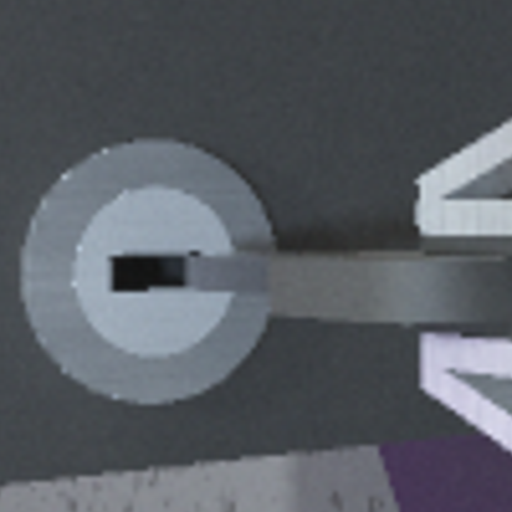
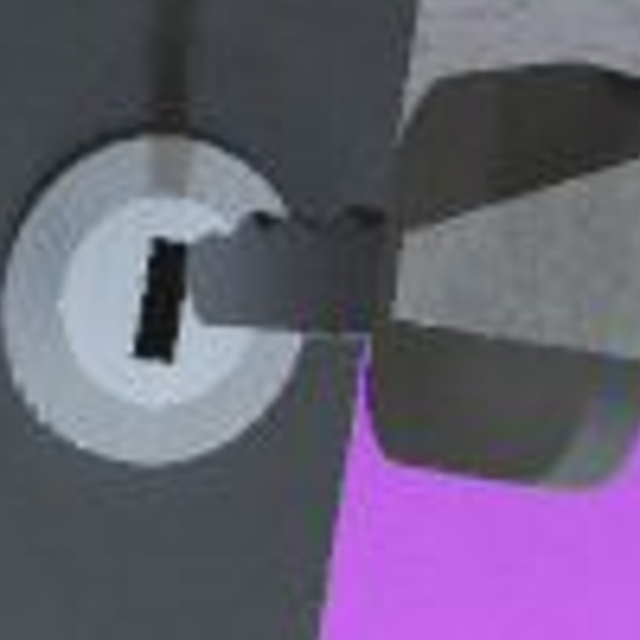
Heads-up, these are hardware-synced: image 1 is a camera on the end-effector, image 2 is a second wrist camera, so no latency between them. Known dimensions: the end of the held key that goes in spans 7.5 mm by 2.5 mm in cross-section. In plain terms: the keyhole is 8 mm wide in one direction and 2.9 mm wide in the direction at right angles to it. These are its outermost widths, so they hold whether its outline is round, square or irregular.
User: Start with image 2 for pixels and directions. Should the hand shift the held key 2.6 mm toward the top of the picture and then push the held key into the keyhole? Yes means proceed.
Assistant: No. That move goes the wrong way. Swing the held key's rear end 2° toward the bottom of the picture, pivoting on its tip. Move the held key 2.6 mm toward the bottom of the picture. Then push it straight in.

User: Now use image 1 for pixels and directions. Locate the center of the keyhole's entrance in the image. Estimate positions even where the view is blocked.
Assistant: (157, 271)

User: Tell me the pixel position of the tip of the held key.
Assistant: (214, 270)

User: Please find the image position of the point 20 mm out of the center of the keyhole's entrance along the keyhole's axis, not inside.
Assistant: (262, 277)

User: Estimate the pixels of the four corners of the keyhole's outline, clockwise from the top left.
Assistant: (108, 255), (203, 251), (204, 287), (109, 292)

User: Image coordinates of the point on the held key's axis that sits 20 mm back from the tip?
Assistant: (342, 275)

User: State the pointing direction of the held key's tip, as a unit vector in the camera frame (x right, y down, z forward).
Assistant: [-0.58, 0.01, 0.82]

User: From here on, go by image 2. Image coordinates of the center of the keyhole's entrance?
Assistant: (162, 300)

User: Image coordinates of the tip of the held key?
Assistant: (204, 264)

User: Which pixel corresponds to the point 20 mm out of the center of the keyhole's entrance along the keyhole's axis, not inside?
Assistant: (307, 324)

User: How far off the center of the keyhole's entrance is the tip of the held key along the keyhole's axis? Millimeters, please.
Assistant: 5.5 mm

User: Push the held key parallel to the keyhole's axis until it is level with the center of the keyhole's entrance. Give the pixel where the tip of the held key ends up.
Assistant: (168, 260)

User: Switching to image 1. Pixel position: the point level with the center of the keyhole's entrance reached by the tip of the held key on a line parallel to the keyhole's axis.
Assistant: (187, 269)
